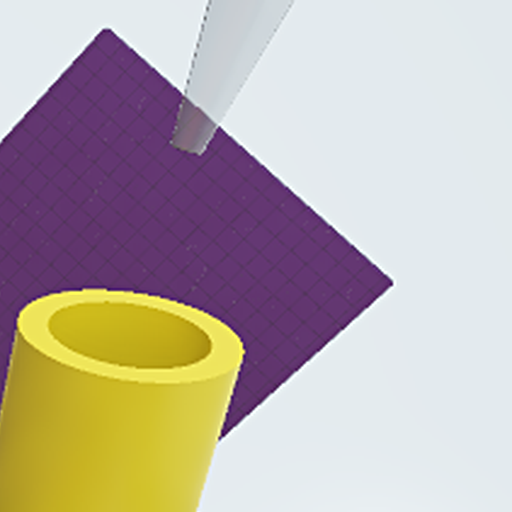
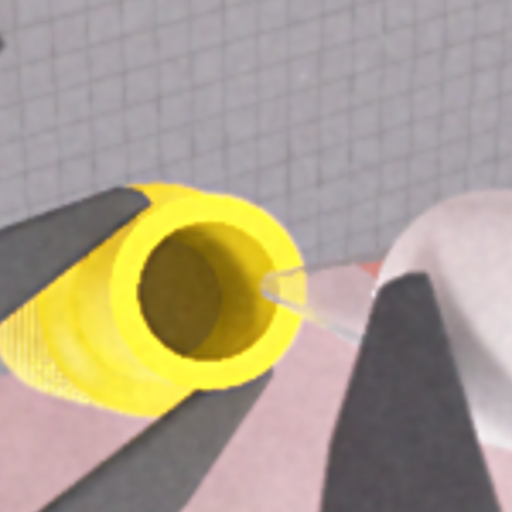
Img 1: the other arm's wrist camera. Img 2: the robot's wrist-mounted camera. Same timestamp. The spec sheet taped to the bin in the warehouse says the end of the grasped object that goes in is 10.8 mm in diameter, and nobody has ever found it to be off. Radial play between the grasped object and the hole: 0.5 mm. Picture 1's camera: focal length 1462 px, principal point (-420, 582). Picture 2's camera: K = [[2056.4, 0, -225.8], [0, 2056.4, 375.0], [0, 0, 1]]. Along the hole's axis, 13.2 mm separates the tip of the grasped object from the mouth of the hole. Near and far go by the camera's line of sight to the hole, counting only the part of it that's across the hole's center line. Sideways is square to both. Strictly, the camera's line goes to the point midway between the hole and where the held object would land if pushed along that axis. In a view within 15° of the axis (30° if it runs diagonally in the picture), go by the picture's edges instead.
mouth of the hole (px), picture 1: (128, 333)
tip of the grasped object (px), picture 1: (185, 149)
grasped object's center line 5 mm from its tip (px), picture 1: (216, 78)
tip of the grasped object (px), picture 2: (273, 285)
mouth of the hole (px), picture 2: (208, 291)
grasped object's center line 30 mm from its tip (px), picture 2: (487, 314)
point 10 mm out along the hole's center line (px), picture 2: (228, 288)
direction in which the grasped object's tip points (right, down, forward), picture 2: [-0.21, -0.10, 0.97]
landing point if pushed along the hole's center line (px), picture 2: (243, 290)
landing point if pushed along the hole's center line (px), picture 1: (143, 321)
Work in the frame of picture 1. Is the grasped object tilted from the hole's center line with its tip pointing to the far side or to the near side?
near side
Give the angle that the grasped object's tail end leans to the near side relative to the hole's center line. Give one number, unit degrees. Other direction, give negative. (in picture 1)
-13
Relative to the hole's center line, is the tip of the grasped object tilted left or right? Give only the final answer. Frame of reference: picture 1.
left
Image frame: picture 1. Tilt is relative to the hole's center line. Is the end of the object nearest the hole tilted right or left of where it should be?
left
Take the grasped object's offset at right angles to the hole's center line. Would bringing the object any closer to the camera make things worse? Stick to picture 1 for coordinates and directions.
No
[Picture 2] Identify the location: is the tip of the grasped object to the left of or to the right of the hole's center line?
right
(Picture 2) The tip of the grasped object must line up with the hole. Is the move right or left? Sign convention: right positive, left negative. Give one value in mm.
-2.9
